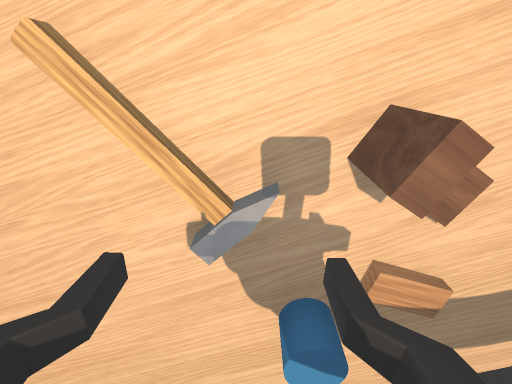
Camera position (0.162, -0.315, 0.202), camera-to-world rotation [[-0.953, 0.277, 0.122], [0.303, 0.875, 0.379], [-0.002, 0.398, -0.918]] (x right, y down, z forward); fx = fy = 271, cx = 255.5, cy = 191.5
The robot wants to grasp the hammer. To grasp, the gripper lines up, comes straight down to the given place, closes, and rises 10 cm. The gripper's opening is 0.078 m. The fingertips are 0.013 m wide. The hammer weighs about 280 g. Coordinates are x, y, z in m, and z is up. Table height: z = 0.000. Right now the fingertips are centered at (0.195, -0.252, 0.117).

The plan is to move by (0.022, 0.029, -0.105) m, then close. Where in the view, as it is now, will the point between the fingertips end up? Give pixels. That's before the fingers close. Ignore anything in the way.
(225, 216)

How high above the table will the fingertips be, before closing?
0.011 m

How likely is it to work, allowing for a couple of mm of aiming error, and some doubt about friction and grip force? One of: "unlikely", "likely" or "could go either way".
likely
